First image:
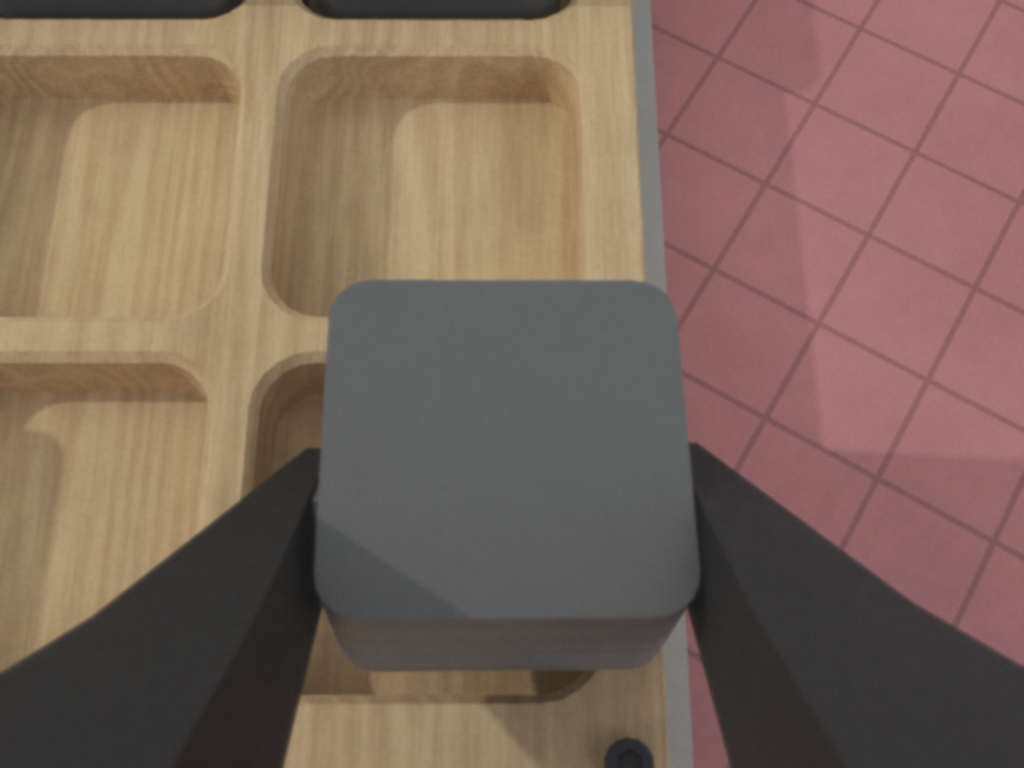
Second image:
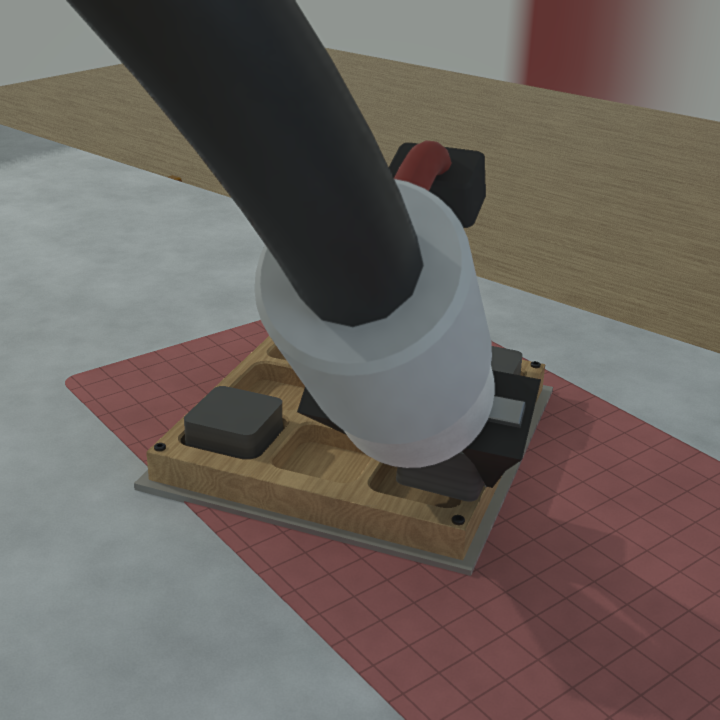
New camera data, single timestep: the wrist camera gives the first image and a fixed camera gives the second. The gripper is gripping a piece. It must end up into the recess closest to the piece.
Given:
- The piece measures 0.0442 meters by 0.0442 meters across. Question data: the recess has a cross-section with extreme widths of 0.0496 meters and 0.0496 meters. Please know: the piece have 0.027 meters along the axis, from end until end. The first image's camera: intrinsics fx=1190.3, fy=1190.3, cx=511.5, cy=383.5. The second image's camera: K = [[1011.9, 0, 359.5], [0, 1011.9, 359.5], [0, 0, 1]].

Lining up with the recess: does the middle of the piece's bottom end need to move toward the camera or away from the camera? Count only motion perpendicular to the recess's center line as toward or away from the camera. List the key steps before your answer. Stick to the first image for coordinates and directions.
The first image: bottom at [500, 512], recess at [420, 517]
The second image: bottom at [445, 472], recess at [424, 473]
Let g be the gap along the axis, d the offset away from the first image's camera, and s the offset to the right in the first image
s ≈ 11.3 mm
In the first image it looks -2.2 mm out along the axis: 0.29 g + 0.95 d - 0.11 s = -2.2
In the second image it looks 1.2 mm out along the axis: 0.83 g + 0.56 d - 0.07 s = 1.2
Solving: g = 3.9 mm, d = -2.2 mm
So: away
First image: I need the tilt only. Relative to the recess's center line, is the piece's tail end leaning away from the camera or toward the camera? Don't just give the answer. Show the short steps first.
If it were straight, the piece would be seen about 16° from end-on
It's seen about 20° from end-on
Its tail end leans 20 - 16 = 4° away from the camera, so its bottom points toward the camera
So: away
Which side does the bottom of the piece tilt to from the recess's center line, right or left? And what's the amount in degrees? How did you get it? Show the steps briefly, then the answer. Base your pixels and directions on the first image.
Bottom at [500, 512]
20 mm back along its center line: [504, 459]
If it were straight, that would be at [499, 467]
The difference has a component of 6.3 px right
At about 7.97 px/mm, that's 6.3 / 7.97 = 0.8 mm
Its tail end leans asin(0.8 / 20) = 2° that way, so its bottom points left
So: left, 2°
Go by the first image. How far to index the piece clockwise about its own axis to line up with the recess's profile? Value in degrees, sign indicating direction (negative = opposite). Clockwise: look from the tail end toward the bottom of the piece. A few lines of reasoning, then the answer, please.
Across its bottom, its midline runs from [342, 513] to [656, 512]
Matched to the recess, that would run from [342, 511] to [656, 514]
So it's rolled about 1° counterclockwise
So: +1
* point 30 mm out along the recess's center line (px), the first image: [403, 447]
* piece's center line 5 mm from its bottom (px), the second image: [446, 464]
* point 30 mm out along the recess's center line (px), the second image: [427, 426]
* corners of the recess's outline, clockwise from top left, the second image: [396, 440], [481, 459], [456, 509], [365, 487]
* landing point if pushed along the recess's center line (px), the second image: [444, 478]
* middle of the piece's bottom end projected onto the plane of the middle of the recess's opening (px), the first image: [500, 520]
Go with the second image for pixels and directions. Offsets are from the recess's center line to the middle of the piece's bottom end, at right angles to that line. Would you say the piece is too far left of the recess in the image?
No
